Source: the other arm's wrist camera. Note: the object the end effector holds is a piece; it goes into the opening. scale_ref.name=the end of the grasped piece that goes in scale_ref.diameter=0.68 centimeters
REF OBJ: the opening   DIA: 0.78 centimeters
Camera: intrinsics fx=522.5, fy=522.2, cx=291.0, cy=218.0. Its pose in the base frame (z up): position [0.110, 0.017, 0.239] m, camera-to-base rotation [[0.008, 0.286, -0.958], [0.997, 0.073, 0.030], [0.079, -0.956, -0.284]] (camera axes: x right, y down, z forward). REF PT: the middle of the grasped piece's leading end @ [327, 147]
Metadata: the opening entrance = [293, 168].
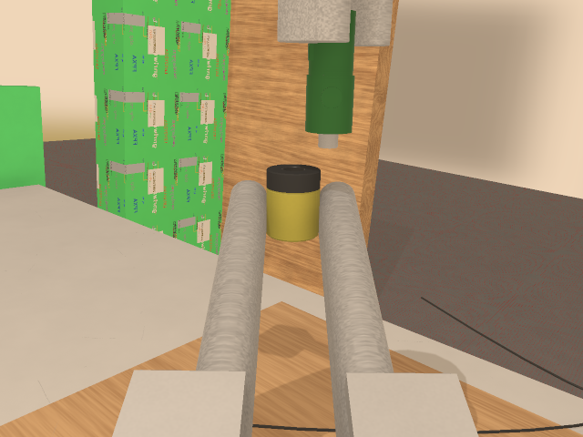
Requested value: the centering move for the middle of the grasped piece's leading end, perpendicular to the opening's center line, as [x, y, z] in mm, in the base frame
[-0.6, -11.6, -0.7]
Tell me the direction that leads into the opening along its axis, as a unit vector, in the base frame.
[0.00, 0.06, -1.00]
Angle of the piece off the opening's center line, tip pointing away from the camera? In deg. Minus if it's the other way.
0.0
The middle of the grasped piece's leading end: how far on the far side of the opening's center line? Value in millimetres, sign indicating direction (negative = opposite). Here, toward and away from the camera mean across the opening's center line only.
0.0
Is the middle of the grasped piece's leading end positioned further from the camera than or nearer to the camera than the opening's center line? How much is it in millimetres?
0.0 mm
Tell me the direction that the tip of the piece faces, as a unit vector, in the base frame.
[0.00, 0.06, -1.00]
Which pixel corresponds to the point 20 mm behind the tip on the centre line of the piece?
[330, 87]
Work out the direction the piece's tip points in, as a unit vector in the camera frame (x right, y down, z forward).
[-0.02, 0.96, 0.28]
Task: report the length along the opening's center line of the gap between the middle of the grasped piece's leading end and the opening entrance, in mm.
7.9
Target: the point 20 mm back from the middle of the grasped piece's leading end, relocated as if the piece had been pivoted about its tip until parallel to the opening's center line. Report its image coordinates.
[330, 87]
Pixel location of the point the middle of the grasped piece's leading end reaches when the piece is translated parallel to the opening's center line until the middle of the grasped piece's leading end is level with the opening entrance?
[327, 169]
